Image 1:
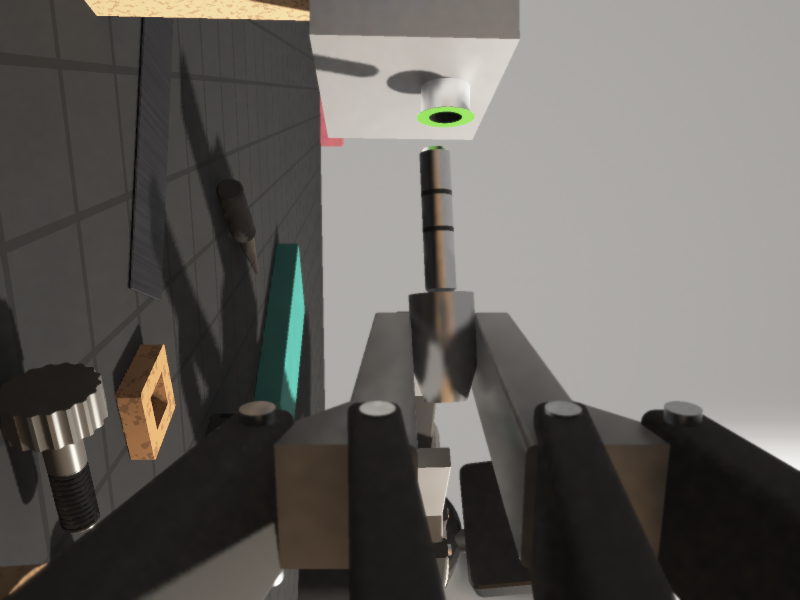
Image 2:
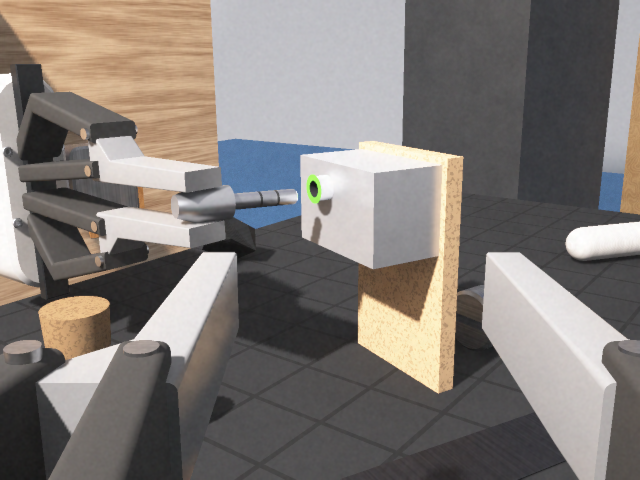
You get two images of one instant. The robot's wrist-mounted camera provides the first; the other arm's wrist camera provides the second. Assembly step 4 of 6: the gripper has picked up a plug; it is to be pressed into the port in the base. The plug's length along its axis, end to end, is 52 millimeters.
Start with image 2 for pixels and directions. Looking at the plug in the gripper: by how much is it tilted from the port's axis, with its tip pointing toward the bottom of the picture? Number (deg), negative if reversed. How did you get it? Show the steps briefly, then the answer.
Tip at (295, 196)
50 mm back along its center line: (179, 206)
If it were straight, that would be at (178, 211)
The difference has a component of 4.8 px toward the top of the picture
At about 2.69 px/mm, that's 4.8 / 2.69 = 1.8 mm
Its tail end leans asin(1.8 / 50) = 2° that way, so its tip points toward the bottom of the picture
Final answer: 2
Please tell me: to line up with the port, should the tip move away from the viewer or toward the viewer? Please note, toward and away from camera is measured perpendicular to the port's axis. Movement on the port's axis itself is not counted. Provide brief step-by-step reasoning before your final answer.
Image 2: tip at (295, 196), port at (313, 189)
Image 1: tip at (434, 148), port at (445, 117)
Let g be the gap along the axis, d the offset away from image 2's camera, and s the offset downward in image 2
s ≈ 2.0 mm
In image 2 it looks 7.9 mm out along the axis: 0.87 g + 0.49 d = 7.9
In image 1 it looks 6.2 mm out along the axis: 0.94 g - 0.34 d + 0.04 s = 6.2
Solving: g = 7.5 mm, d = 2.8 mm
Final answer: toward
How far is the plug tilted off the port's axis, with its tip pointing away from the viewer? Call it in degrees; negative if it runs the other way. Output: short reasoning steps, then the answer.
If it were straight, the plug would be seen about 62° from end-on
It's seen about 60° from end-on
Its tail end leans 62 - 60 = 2° toward the viewer, so its tip points away from the viewer
Final answer: 2
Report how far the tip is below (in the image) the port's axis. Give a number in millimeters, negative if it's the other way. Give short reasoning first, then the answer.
Tip at (295, 196), port at (313, 189)
Gap along the axis ≈ 7.5 mm
Pushed straight in, it lands at (311, 194)
Its miss has a component of 4.8 px toward the bottom of the picture
Scale that way ≈ 2.42 px/mm
Offset = 4.8 / 2.42 = 2.0 mm
Final answer: 2.0
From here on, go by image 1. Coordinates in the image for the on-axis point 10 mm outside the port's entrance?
(445, 163)
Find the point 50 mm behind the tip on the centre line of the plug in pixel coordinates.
(445, 392)
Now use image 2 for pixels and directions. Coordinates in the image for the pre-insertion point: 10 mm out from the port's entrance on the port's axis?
(292, 191)
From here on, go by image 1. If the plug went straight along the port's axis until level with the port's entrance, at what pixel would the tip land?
(434, 113)
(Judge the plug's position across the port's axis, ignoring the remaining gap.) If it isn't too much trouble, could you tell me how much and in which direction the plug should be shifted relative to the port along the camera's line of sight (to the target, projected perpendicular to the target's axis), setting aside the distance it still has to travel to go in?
2.5 mm away from the camera
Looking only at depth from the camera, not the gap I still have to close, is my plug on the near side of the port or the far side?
It's on the near side.
